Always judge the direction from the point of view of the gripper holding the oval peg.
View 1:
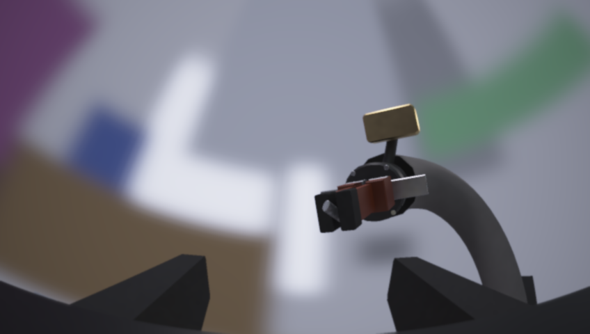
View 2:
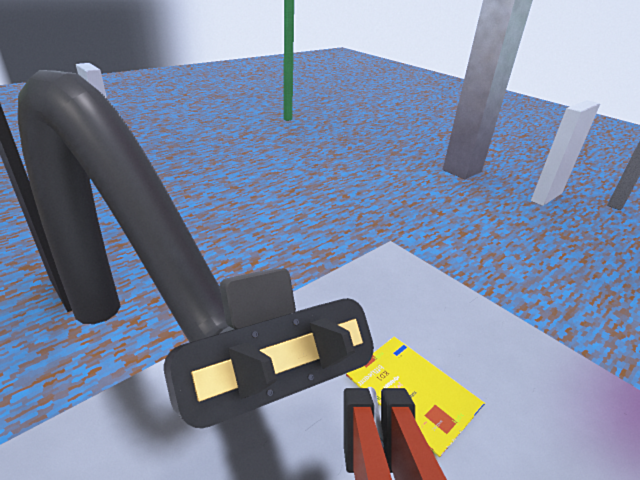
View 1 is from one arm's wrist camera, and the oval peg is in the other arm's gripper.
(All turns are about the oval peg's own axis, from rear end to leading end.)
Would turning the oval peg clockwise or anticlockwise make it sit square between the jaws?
clockwise
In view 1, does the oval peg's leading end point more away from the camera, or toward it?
toward
